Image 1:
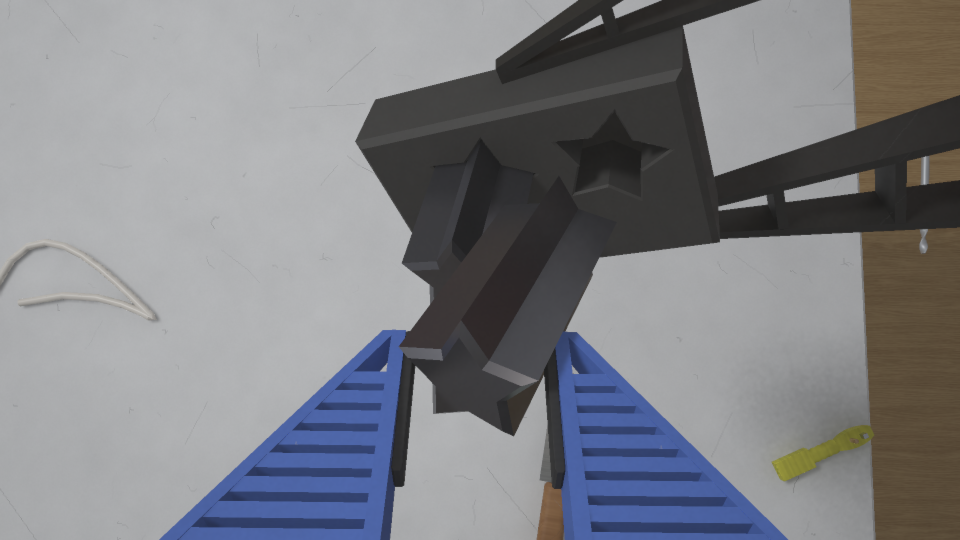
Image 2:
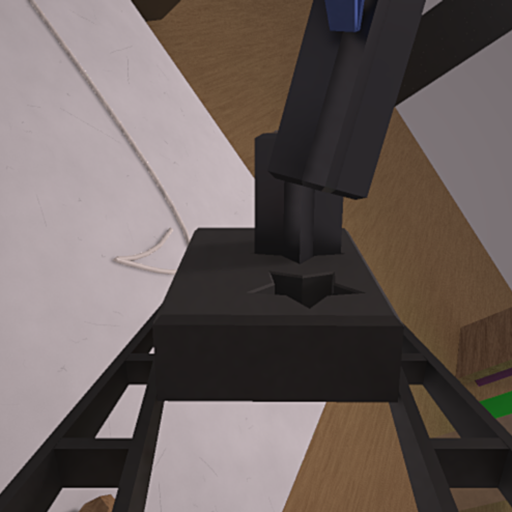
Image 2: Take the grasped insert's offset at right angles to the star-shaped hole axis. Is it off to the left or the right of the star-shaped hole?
right
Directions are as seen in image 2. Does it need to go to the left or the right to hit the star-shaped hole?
left
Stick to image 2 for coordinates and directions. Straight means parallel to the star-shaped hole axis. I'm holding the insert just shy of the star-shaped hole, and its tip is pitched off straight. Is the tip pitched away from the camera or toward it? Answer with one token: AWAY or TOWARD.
TOWARD
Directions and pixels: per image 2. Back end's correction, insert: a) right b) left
b
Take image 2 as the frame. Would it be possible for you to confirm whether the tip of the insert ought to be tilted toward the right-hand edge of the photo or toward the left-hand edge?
It ought to be tilted toward the right-hand edge.
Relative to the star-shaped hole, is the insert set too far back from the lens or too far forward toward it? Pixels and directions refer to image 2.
Too far back from the lens, 8.5 mm.
